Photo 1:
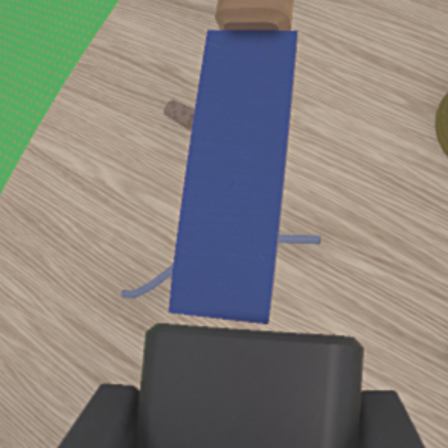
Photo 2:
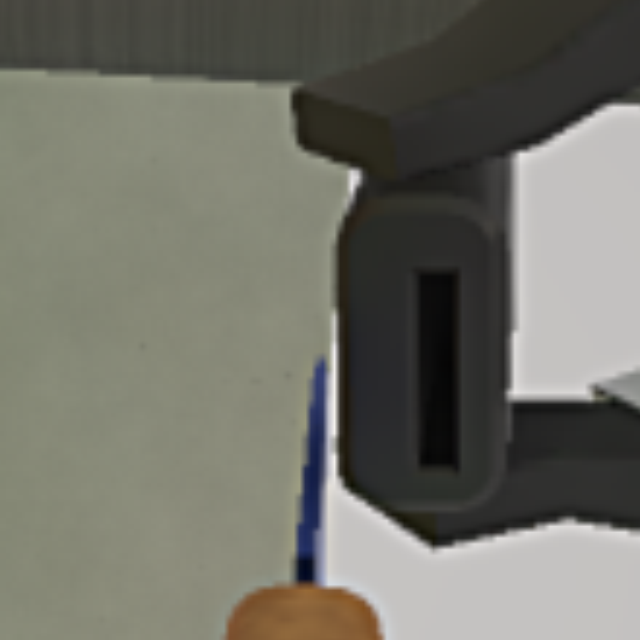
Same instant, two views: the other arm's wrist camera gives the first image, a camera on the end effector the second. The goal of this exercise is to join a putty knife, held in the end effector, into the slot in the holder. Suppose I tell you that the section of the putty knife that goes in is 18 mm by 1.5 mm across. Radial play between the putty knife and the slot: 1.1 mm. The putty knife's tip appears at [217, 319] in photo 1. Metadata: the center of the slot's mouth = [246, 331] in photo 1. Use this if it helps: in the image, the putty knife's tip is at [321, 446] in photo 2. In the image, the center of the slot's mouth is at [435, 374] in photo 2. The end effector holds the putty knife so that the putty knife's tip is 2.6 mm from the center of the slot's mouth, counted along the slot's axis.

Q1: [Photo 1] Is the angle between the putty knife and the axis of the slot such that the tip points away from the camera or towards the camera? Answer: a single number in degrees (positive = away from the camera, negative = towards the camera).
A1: 5

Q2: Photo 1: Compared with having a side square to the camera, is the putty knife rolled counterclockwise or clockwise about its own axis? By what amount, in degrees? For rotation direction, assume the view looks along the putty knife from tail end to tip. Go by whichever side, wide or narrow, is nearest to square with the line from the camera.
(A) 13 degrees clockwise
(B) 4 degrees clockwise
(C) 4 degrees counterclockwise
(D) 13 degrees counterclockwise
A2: A

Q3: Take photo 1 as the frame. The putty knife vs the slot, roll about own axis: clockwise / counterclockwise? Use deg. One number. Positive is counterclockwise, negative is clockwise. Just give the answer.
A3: -2

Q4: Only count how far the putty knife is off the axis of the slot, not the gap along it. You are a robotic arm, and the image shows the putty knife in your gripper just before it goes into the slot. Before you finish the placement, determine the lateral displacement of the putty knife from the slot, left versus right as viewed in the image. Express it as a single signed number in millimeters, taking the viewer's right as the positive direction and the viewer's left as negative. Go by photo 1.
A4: -5 mm

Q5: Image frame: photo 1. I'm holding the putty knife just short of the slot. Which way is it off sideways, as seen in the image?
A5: Left.

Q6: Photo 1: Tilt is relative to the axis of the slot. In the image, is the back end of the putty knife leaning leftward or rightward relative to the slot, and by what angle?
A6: Rightward, 2°

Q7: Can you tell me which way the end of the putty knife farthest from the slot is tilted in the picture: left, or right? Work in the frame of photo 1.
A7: Right

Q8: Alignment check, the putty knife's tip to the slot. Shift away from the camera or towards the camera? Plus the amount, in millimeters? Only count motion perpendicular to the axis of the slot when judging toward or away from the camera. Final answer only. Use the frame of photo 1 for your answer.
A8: Towards, 12 mm

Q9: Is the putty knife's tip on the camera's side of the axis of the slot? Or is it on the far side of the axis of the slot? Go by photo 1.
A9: Far side
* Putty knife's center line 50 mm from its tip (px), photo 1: [249, 56]
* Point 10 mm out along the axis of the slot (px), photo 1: [251, 266]
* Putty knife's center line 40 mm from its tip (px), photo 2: [310, 593]
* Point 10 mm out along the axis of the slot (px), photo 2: [429, 407]
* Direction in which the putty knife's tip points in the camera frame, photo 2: [0.06, -0.33, 0.94]
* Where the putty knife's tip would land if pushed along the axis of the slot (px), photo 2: [323, 437]
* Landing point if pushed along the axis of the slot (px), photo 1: [216, 333]
